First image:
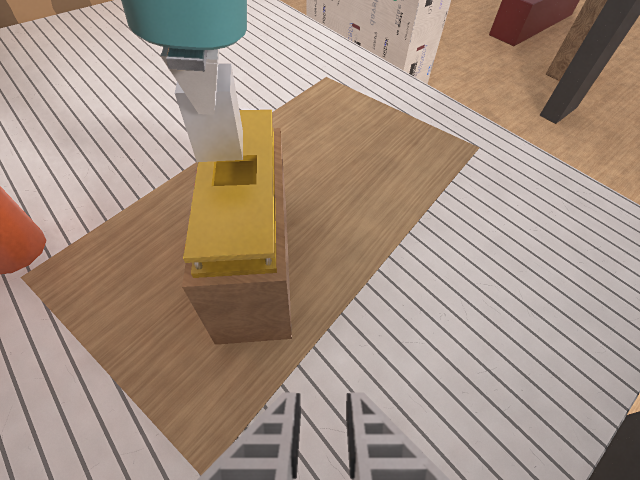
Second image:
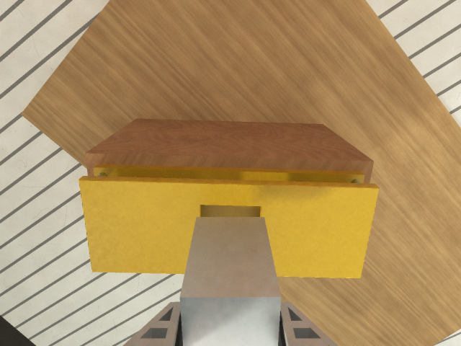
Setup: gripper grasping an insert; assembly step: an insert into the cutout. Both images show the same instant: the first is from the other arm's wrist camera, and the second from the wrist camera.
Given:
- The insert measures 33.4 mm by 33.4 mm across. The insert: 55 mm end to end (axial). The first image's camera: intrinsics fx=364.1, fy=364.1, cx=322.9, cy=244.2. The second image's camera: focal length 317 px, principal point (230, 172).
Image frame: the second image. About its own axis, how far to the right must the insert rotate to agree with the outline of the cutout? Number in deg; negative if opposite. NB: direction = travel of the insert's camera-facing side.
+1.7
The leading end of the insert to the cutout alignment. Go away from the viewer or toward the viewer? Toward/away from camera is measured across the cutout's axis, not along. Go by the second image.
Away
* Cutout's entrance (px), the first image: (235, 169)
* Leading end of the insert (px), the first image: (220, 146)
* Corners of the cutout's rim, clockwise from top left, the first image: (214, 156), (257, 154), (256, 184), (211, 186)
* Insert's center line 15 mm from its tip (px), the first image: (216, 129)
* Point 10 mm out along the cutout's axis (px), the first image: (233, 160)
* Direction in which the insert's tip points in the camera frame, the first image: [-0.04, 0.58, 0.81]
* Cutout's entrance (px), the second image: (230, 232)
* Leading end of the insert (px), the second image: (230, 246)
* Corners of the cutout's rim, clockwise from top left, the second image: (199, 204), (261, 206), (258, 258), (200, 257)
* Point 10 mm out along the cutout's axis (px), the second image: (230, 241)
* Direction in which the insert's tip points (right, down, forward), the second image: [0.00, -0.35, 0.94]
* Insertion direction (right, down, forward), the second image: [0.00, -0.35, 0.94]
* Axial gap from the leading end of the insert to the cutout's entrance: 25 mm
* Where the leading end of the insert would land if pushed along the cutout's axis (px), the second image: (230, 222)
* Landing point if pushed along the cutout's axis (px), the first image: (226, 170)
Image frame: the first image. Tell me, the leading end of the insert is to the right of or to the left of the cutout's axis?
Left
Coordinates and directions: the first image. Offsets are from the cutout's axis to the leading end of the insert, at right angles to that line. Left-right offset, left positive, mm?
7 mm
